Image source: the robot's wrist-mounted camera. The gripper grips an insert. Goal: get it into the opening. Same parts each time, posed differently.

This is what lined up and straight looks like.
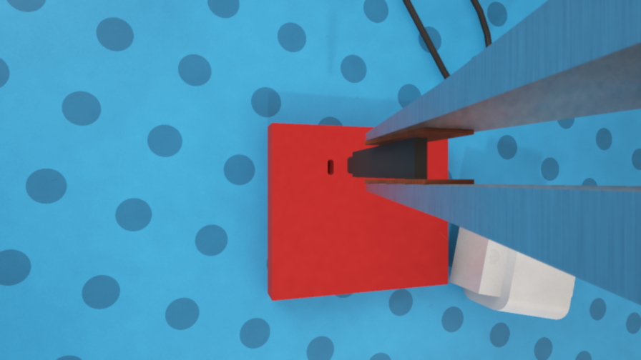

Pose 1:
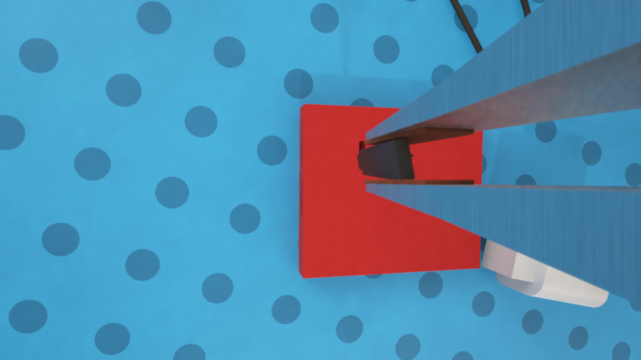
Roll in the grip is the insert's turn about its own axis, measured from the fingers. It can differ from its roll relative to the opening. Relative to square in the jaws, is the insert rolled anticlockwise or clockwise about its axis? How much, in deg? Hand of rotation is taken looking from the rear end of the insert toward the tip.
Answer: Anticlockwise, 11 degrees

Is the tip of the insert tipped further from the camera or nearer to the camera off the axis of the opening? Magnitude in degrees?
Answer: Further, 6 degrees

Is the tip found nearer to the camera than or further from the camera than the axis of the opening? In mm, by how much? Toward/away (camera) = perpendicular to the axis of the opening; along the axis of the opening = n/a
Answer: Nearer, 8.7 mm

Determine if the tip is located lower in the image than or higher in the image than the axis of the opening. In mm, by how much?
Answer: Lower, 5.9 mm

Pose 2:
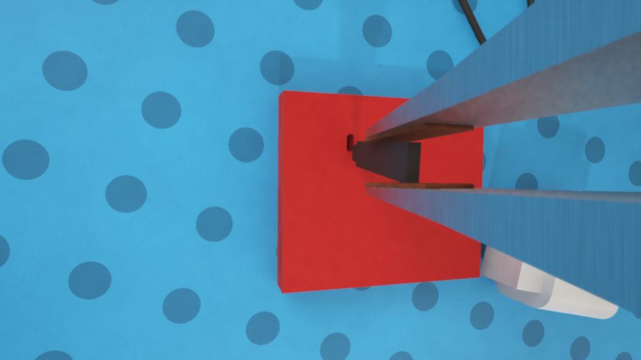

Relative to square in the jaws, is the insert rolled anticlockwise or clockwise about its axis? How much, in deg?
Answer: 0 degrees

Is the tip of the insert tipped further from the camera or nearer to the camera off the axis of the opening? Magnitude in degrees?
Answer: Further, 4 degrees

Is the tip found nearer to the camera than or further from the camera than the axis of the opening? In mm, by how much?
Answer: Further, 1.4 mm

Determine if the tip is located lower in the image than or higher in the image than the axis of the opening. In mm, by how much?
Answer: Lower, 4.3 mm

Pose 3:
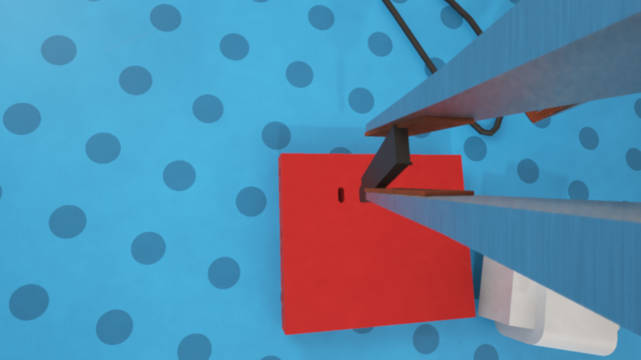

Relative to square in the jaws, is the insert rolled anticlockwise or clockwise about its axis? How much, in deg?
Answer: Clockwise, 2 degrees

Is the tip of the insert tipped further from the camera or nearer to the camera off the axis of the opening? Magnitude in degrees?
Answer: Further, 2 degrees

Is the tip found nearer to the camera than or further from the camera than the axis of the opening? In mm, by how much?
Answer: Further, 1.4 mm

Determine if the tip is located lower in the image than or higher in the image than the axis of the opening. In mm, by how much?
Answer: Lower, 3.2 mm

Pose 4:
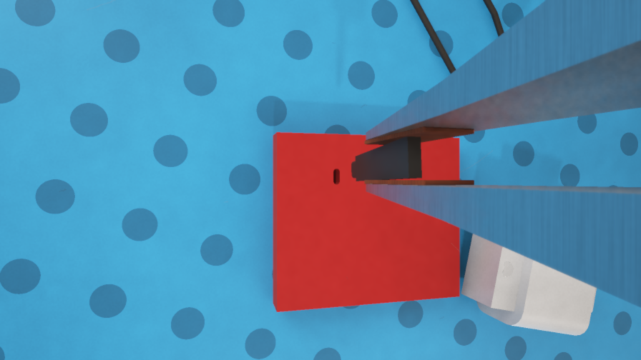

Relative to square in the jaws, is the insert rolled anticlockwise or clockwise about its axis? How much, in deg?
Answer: Anticlockwise, 1 degree

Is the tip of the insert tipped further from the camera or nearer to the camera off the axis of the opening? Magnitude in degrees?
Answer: Further, 1 degree

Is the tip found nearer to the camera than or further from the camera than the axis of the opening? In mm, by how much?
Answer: Further, 1.5 mm

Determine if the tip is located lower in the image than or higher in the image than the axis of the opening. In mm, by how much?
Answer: Higher, 2.5 mm
